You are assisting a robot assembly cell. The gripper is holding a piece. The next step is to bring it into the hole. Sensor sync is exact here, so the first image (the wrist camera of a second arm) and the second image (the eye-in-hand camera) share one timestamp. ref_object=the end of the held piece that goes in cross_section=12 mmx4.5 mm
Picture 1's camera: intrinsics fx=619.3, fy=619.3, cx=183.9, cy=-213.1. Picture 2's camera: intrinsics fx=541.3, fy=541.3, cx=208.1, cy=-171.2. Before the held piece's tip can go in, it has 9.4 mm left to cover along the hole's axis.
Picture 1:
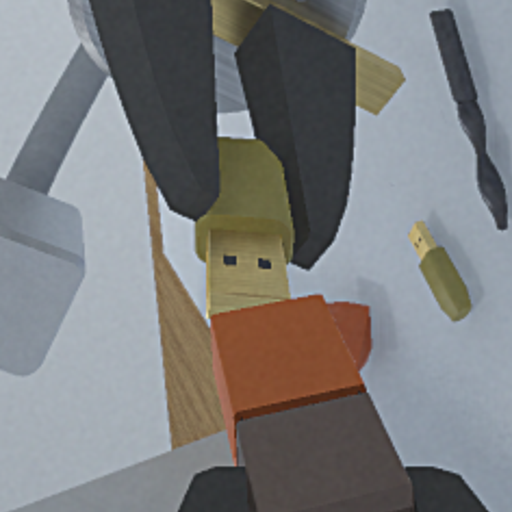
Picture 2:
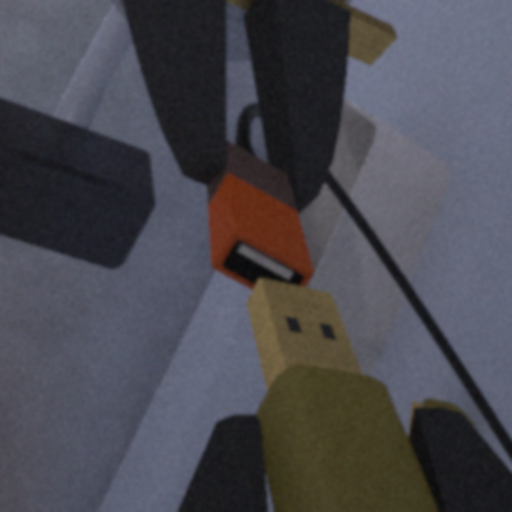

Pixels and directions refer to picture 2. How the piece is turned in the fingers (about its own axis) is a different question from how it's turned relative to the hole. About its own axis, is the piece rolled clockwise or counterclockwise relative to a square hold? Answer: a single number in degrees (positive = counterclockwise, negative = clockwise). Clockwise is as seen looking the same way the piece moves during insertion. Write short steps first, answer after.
Across its tip, its midline runs from (252, 289) to (324, 304)
Square in the fingers, that would run from (247, 305) to (329, 288)
So it's rolled about 27° clockwise
Answer: -27

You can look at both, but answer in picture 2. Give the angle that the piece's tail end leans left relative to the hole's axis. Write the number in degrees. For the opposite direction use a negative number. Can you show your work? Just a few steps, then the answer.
Tip at (289, 296)
20 mm back along its center line: (350, 493)
If it were straight, that would be at (326, 471)
The difference has a component of 20.0 px right
At about 9.59 px/mm, that's 20.0 / 9.59 = 2.1 mm
Its tail end leans asin(2.1 / 20) = 6° that way, so its tip points left
Answer: -6

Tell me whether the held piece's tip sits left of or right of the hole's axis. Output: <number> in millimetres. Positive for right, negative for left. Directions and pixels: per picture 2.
3.1

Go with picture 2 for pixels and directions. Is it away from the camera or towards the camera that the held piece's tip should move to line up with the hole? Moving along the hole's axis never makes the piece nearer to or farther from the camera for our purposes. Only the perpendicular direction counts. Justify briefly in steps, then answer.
Picture 2: tip at (289, 296), hole at (263, 271)
Picture 1: tip at (248, 309), hole at (268, 330)
Let g be the gap along the axis, d the offset away from picture 2's camera, and s the offset to the right in picture 2
s ≈ 3.1 mm
In picture 2 it looks 3.3 mm out along the axis: 0.67 g + 0.74 d - 0.02 s = 3.3
In picture 1 it looks -1.7 mm across the axis (right is positive): 0.84 d + 0.54 s = -1.7
Solving: g = 9.5 mm, d = -4.0 mm
Answer: Away

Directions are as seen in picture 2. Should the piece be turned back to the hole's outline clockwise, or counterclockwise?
clockwise

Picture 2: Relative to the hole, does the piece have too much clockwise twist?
No.

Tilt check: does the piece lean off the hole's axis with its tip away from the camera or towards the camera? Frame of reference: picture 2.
Towards
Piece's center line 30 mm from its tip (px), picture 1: (238, 168)
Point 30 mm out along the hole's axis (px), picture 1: (218, 185)
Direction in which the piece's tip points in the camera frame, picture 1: [-0.04, 0.07, -1.00]
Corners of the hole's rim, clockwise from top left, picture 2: (237, 238), (305, 275), (288, 303), (220, 266)
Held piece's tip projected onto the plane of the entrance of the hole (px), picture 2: (277, 243)
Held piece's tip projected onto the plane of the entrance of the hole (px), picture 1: (267, 369)

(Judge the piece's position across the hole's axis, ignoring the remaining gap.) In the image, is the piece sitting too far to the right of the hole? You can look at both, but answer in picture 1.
No

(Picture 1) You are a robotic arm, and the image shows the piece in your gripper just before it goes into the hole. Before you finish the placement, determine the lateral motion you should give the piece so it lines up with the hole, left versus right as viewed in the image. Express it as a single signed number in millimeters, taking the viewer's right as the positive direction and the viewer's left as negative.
+1.6 mm
